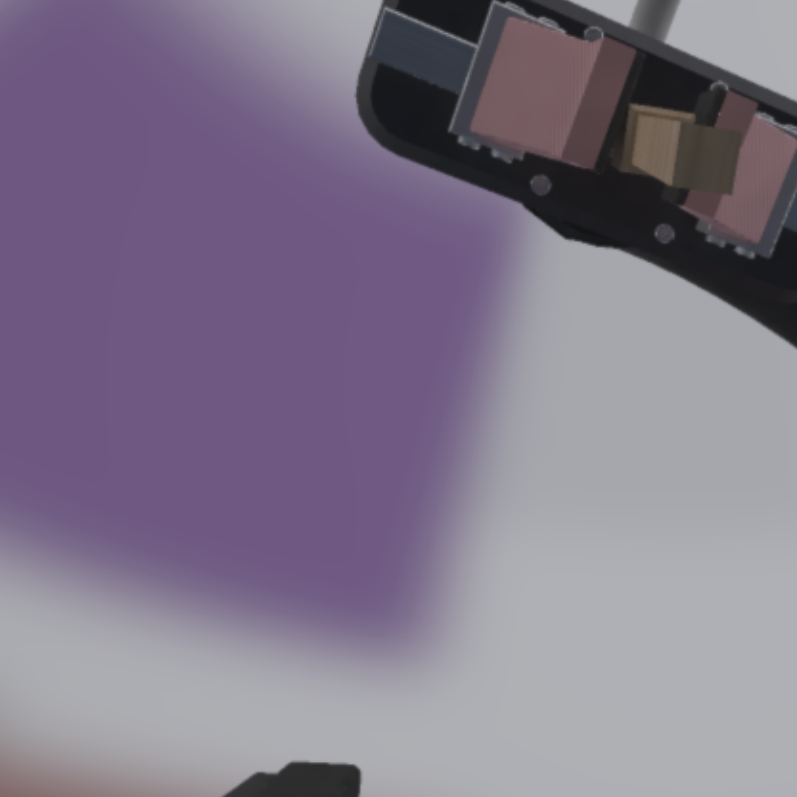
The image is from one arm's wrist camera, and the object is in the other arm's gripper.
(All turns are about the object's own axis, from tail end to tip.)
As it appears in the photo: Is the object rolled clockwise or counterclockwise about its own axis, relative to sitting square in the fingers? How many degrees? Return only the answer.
counterclockwise, 13°
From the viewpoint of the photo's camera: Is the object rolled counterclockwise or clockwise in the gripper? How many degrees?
counterclockwise, 13°
